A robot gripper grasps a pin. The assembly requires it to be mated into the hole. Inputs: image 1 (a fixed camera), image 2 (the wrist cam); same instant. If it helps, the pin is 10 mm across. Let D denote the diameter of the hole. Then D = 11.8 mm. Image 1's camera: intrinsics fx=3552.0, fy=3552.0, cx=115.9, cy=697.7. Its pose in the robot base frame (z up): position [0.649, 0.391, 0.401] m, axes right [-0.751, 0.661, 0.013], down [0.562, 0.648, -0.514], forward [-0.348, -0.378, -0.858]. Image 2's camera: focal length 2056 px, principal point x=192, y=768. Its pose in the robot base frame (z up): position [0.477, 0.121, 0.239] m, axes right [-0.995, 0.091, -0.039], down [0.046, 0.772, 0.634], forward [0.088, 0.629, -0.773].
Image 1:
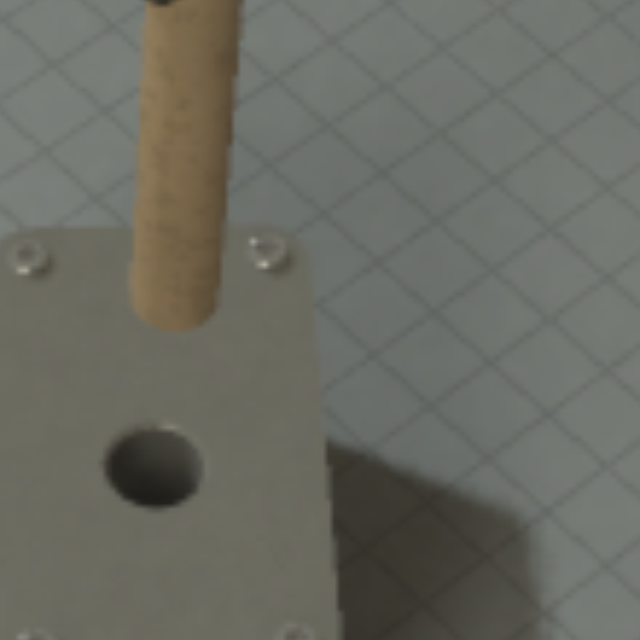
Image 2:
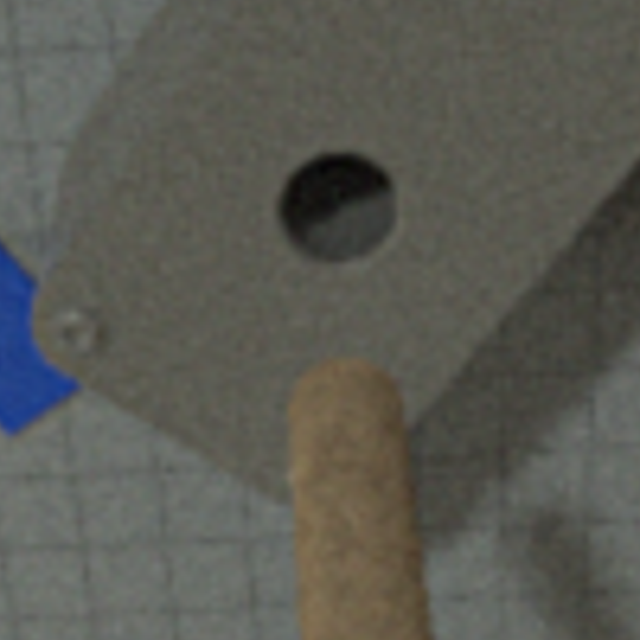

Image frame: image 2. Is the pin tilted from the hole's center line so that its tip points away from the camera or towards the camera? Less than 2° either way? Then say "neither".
neither
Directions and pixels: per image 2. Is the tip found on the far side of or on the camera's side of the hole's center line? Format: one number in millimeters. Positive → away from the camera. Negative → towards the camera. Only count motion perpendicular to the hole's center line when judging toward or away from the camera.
2.2
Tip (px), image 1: x=174, y=296
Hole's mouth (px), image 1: x=156, y=465
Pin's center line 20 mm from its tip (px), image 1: x=182, y=181
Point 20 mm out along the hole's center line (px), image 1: x=160, y=368
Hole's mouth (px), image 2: x=340, y=211
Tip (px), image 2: x=345, y=408
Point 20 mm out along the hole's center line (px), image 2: x=343, y=301
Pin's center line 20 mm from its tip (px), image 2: x=356, y=529
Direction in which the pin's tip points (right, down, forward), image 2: [0.01, -0.63, 0.78]
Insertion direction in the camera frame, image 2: [0.04, -0.63, 0.77]
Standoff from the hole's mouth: 36.3 mm
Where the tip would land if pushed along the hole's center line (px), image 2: x=338, y=232
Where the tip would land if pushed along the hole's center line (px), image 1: x=166, y=477
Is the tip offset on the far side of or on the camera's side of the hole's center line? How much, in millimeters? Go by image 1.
1.7 mm to the camera's side
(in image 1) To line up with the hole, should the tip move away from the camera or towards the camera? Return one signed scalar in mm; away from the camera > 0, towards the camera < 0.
1.7
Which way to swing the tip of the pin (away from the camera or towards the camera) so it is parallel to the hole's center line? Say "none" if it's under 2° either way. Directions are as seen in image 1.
none
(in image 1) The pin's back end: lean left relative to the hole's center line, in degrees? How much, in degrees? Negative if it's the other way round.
-1
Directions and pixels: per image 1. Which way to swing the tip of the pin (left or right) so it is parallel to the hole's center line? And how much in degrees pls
1° right
